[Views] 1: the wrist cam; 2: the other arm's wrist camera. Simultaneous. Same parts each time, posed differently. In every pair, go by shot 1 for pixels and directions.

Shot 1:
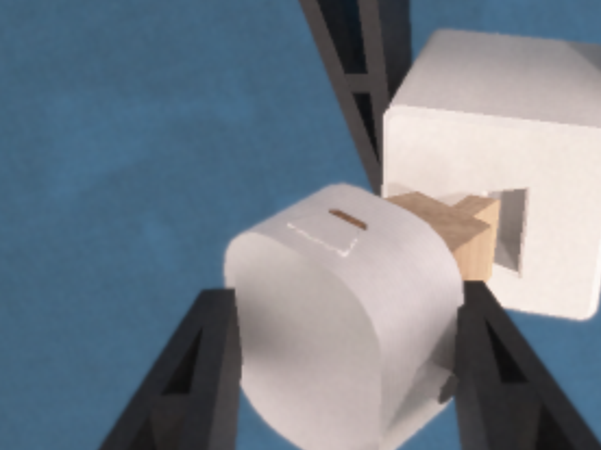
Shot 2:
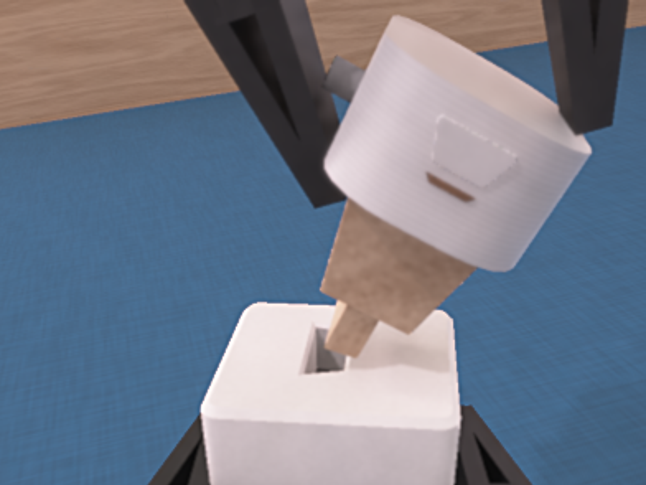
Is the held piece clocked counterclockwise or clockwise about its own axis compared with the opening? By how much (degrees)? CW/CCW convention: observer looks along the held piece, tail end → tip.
Clockwise, 2°
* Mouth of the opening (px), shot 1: (502, 231)
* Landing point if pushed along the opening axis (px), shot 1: (486, 220)
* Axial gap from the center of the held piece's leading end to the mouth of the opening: 3 mm

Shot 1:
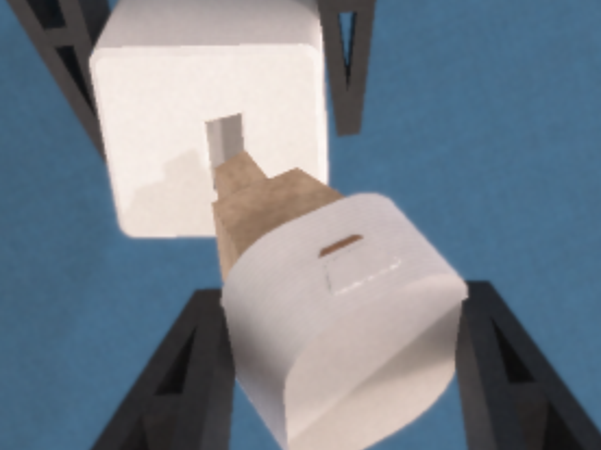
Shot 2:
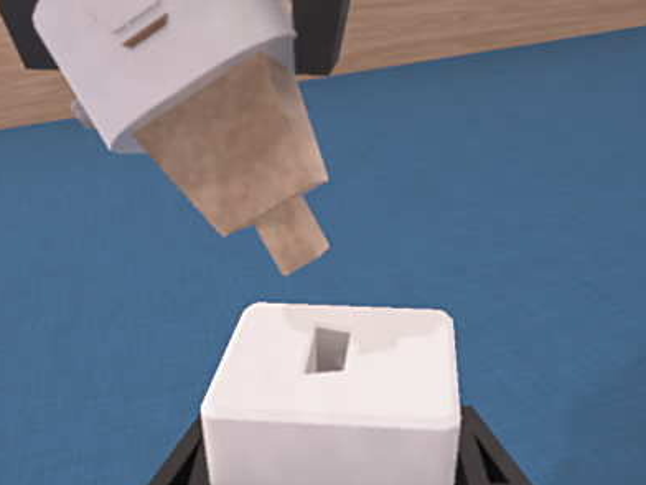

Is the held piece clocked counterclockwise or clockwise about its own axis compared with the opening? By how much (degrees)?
Counterclockwise, 3°
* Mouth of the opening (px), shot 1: (226, 158)
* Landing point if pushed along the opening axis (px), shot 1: (239, 142)
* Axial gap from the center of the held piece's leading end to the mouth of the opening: 13 mm

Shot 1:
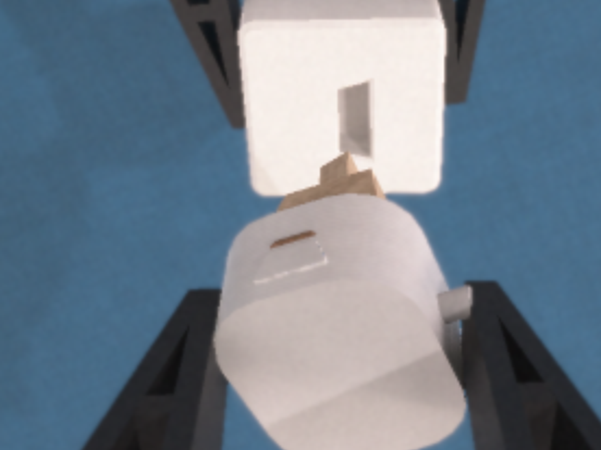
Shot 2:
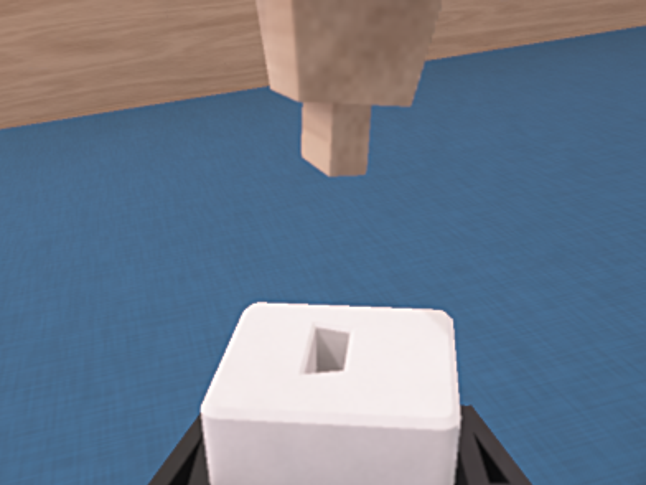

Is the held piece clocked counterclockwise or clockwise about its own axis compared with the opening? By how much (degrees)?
Counterclockwise, 21°
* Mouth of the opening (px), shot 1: (354, 122)
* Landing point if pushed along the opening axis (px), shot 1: (347, 108)
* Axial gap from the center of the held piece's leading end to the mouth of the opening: 23 mm
